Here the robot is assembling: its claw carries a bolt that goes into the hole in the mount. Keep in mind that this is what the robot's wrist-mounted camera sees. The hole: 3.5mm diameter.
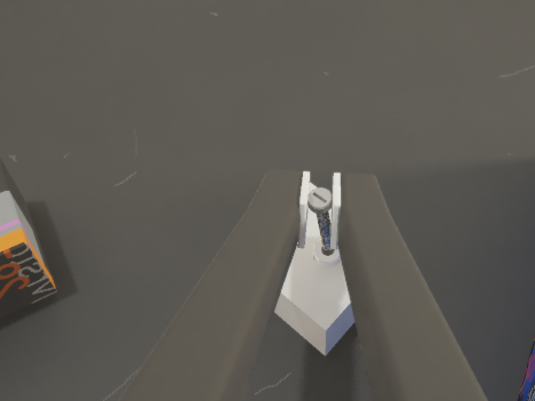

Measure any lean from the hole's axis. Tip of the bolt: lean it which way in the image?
Left
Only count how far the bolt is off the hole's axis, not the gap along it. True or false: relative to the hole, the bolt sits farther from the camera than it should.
False
